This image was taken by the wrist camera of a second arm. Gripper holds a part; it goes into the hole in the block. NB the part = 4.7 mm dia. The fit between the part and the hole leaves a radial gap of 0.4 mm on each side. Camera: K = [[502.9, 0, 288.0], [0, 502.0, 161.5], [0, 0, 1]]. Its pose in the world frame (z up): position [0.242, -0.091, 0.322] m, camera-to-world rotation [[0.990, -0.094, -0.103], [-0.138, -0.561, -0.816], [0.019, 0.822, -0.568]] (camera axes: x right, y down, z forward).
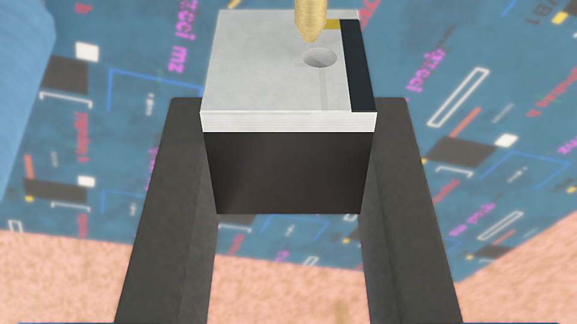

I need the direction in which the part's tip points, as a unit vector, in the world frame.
[-0.14, -0.94, 0.32]
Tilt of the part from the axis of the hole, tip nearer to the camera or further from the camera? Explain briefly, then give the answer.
If it were straight, the part would be seen about 58° from end-on
It's seen about 67° from end-on
Its tail end leans 67 - 58 = 9° further from the camera, so its tip points nearer to the camera
Answer: nearer
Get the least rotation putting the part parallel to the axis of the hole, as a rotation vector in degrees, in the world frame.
[9, -1, 0]
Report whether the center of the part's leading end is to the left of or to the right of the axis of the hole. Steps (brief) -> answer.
Tip at [309, 40], hole at [319, 57]
Gap along the axis ≈ 3.1 mm
Pushed straight in, it lands at [309, 57]
Its miss has a component of 10.5 px to the left
Scale that way ≈ 6.4 px/mm
Offset = 10.5 / 6.4 = 1.6 mm
Answer: left
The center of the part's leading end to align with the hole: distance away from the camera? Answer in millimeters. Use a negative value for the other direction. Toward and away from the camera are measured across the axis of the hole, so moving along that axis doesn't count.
0.2
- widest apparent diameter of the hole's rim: 35 px
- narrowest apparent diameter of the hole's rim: 20 px
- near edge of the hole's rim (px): [319, 67]
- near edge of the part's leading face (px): [309, 43]
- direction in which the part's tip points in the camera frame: [0.00, 0.80, 0.60]
